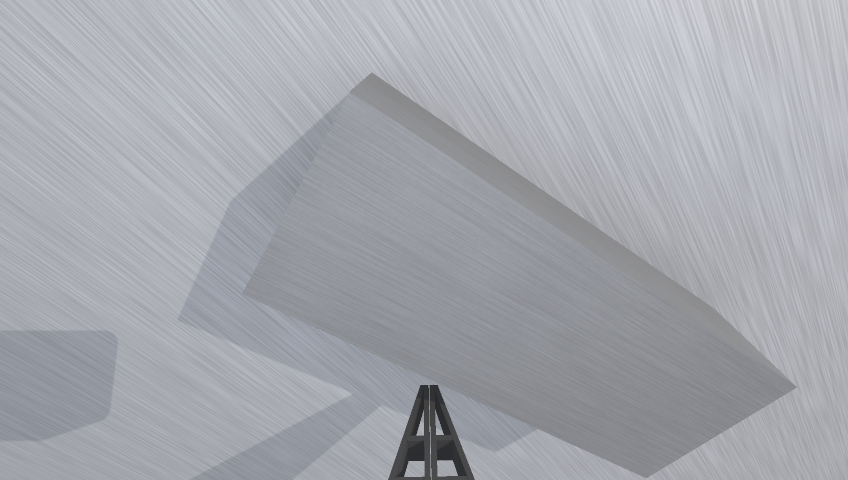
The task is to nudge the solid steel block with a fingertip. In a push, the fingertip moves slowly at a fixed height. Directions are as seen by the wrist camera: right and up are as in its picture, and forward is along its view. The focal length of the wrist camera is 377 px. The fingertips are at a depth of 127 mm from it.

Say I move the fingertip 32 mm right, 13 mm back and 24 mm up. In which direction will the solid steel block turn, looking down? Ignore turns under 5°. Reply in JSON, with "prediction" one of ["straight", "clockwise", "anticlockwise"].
{"prediction": "anticlockwise"}
